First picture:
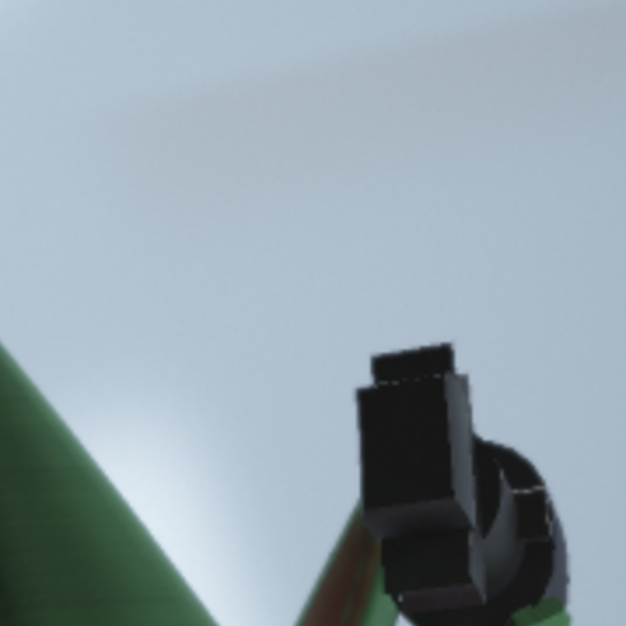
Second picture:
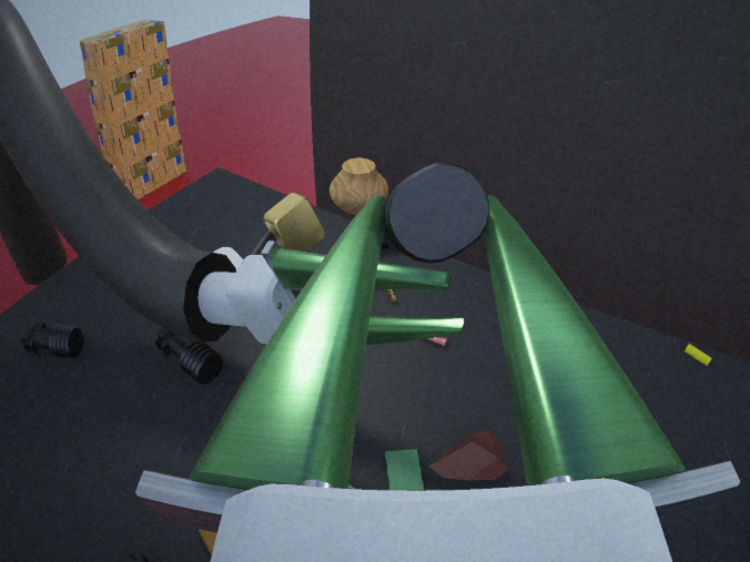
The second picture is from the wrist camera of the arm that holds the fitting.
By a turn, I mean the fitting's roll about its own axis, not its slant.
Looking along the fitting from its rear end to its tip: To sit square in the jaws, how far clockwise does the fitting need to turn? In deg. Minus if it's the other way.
31
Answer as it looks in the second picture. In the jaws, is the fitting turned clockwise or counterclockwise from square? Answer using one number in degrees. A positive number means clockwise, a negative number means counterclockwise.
-31
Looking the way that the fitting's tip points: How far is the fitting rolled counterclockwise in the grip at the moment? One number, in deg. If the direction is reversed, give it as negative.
31
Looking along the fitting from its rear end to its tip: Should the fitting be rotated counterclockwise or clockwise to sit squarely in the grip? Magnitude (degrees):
31° clockwise
